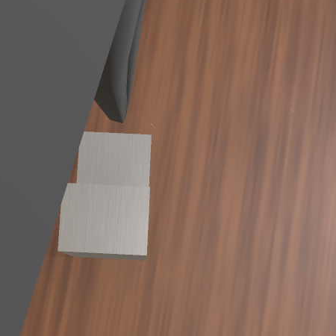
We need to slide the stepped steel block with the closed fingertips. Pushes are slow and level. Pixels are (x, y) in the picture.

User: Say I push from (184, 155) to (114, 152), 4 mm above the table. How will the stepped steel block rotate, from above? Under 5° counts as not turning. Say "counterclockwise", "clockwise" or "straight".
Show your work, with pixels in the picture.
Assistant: In the picture, it goes mostly left.
The center of mass is at (109, 213). Projected to the push's height, it's at (111, 218).
The push's line passes above the center of mass.
Pushing left, above the center of mass, turns it counterclockwise.
Answer: counterclockwise
